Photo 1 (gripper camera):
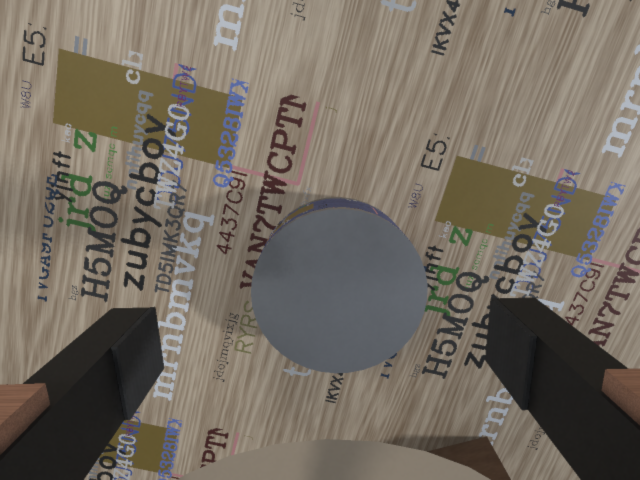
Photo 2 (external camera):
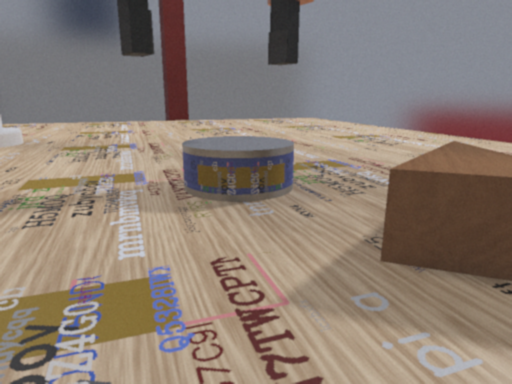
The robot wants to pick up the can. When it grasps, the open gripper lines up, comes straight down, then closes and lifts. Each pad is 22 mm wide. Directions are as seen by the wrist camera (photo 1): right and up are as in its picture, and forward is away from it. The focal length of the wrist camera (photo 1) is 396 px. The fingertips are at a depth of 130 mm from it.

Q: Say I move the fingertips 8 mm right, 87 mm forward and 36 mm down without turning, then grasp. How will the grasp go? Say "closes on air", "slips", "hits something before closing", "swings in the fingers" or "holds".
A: slips

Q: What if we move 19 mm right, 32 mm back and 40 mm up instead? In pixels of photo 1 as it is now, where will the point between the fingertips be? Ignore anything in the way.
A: (403, 202)

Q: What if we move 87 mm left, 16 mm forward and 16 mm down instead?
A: (85, 368)
